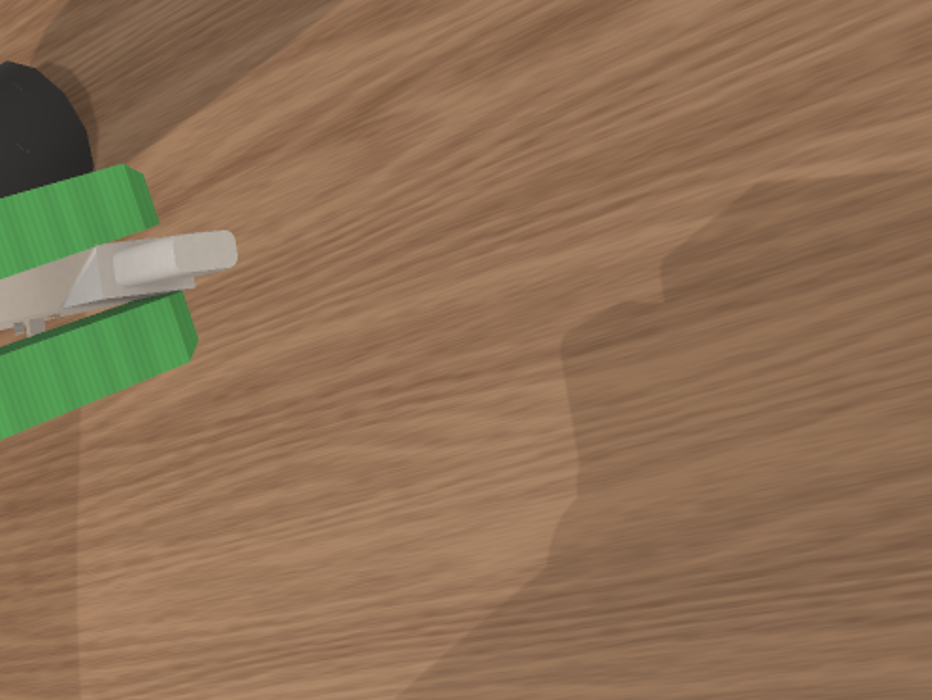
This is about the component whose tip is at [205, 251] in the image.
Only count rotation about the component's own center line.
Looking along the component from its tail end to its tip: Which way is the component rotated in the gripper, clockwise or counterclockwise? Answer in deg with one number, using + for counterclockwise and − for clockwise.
12
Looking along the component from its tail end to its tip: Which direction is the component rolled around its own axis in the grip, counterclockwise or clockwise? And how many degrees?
12° counterclockwise
